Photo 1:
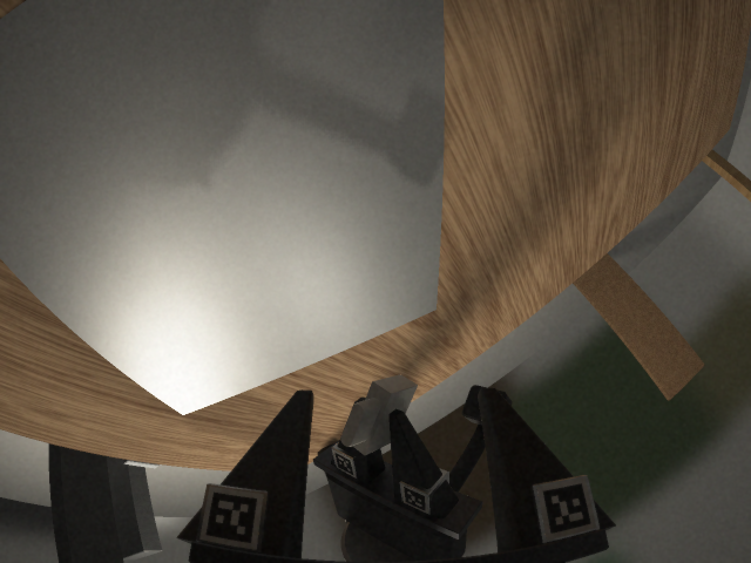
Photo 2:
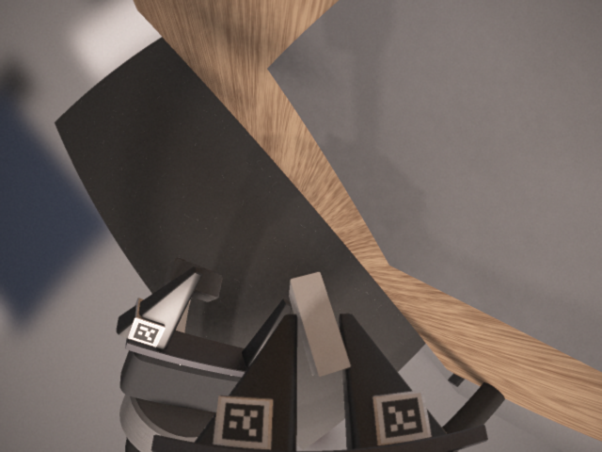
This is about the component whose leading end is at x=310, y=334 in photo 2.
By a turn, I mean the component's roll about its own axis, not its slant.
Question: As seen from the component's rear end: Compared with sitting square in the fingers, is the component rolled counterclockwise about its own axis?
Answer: yes
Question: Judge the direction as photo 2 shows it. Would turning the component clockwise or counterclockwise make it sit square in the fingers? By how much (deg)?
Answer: clockwise, 16°
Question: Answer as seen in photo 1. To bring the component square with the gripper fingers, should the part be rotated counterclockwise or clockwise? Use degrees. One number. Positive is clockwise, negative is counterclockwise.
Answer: -16
